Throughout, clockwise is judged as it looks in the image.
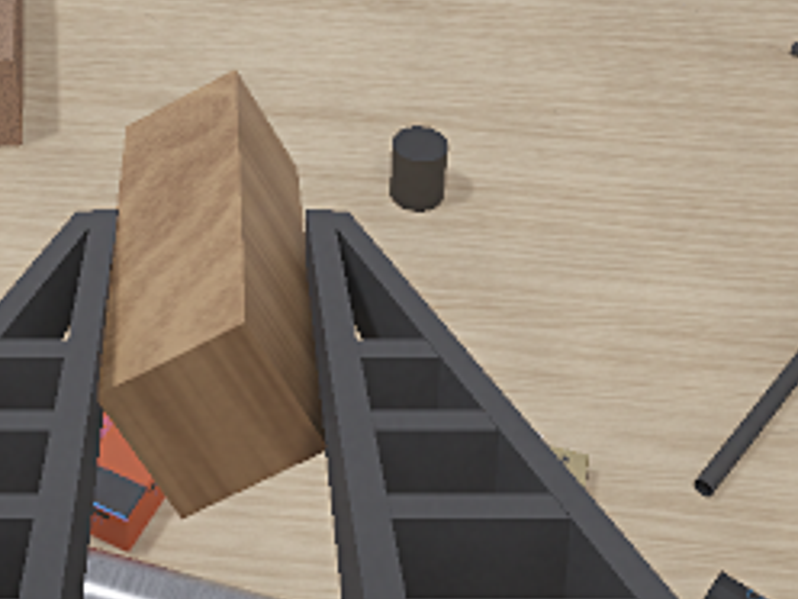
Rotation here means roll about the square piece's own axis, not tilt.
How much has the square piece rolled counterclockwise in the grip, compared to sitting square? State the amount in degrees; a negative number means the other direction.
30
